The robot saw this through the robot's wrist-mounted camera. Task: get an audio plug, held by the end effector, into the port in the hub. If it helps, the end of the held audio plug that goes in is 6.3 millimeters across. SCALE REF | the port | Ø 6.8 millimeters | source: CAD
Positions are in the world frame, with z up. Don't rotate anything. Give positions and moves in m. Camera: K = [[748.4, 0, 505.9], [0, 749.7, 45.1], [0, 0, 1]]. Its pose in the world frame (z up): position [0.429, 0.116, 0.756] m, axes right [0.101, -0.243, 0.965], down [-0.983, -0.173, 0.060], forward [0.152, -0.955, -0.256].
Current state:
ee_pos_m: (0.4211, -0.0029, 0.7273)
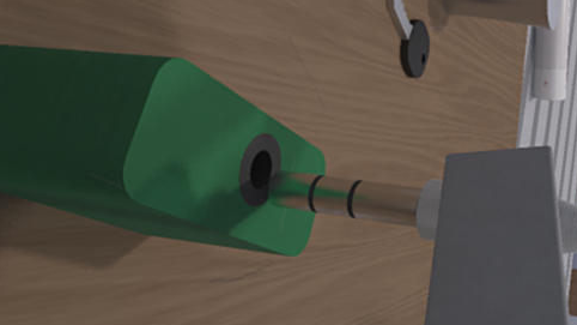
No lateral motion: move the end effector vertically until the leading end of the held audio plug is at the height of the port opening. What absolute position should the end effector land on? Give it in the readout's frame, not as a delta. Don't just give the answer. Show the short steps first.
Now at (0.4211, -0.0029, 0.7273)
Move by (0.0000, 0.0000, -0.0017)
x: 0.4211 + 0.0000 = 0.4211
y: -0.0029 + 0.0000 = -0.0029
z: 0.7273 - 0.0017 = 0.7256
Final answer: (0.4211, -0.0029, 0.7256)
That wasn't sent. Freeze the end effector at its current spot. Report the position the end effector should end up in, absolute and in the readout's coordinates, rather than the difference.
(0.4211, -0.0029, 0.7273)
